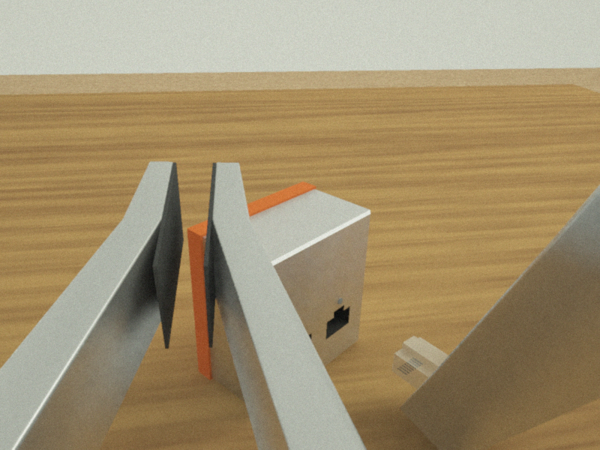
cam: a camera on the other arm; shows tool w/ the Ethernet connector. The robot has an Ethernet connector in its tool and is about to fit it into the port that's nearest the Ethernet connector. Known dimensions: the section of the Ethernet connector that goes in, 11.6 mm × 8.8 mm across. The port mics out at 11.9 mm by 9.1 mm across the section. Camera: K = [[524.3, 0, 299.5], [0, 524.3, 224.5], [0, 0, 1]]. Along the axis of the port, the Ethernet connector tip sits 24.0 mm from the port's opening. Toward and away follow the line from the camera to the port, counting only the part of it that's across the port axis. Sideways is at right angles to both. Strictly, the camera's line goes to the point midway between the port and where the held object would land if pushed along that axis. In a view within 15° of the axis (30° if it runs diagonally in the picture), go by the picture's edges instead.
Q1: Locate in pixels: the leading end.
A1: (405, 353)

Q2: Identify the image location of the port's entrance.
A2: (338, 322)

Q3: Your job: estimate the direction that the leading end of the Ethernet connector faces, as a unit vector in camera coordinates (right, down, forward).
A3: [-0.65, -0.37, 0.67]

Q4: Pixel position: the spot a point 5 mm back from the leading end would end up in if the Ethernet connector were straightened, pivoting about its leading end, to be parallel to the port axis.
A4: (420, 361)

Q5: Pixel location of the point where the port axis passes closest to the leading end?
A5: (402, 358)

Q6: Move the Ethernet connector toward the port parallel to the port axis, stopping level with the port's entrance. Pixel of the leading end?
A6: (341, 318)

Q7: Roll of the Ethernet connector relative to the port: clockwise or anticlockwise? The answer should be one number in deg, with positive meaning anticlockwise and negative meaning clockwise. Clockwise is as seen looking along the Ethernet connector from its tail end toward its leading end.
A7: 0

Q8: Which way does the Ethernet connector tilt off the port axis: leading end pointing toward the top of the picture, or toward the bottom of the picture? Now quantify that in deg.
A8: Up, 5°

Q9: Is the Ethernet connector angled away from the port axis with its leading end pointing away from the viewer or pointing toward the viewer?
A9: Away

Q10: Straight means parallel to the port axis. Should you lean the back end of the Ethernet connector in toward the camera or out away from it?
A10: away
